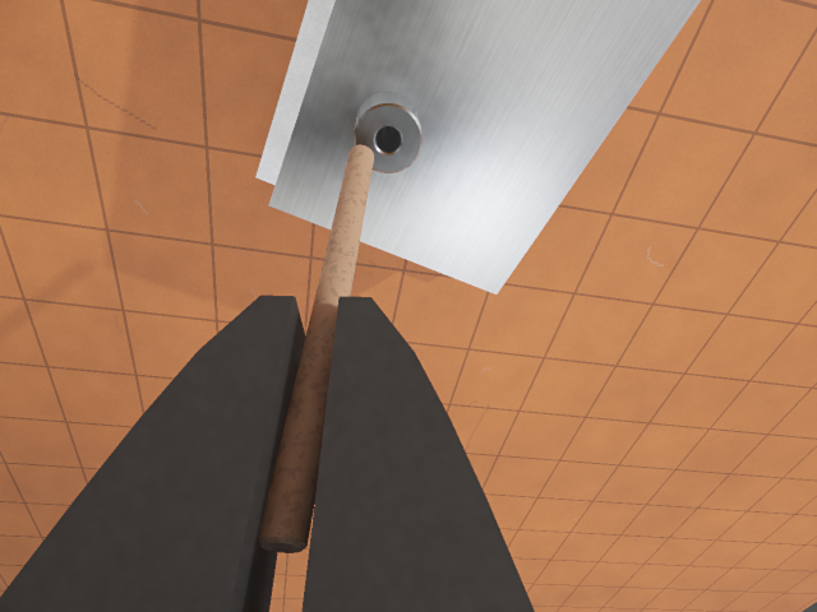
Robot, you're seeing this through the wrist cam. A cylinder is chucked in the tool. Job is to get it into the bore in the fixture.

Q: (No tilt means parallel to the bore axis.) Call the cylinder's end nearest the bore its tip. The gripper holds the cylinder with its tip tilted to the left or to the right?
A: The tip is tilted to the right.

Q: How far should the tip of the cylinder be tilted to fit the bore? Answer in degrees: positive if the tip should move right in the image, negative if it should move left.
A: -4.7°

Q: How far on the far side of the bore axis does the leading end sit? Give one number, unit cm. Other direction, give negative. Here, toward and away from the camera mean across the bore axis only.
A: 0.2

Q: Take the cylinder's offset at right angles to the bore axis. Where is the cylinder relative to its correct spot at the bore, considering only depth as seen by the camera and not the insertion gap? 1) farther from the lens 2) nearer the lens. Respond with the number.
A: 1

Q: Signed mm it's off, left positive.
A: 5 mm

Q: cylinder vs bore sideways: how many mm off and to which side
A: 5 mm, left

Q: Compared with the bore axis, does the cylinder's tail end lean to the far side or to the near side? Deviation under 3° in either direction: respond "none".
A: far side

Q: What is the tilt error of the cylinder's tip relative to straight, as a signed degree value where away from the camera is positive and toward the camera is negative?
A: -14.7°

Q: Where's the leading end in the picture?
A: (361, 155)

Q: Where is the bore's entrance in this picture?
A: (388, 140)

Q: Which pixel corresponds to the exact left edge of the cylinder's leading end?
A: (349, 153)

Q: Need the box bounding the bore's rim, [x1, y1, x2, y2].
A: [375, 126, 401, 153]

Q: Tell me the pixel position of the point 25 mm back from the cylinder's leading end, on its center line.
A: (342, 252)

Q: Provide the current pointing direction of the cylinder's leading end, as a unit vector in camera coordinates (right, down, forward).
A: [0.05, -0.76, 0.64]

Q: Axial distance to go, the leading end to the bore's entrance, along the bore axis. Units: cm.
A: 0.4 cm

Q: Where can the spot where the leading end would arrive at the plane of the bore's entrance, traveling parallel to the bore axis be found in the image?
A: (362, 147)

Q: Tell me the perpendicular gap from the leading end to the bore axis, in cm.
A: 0.5
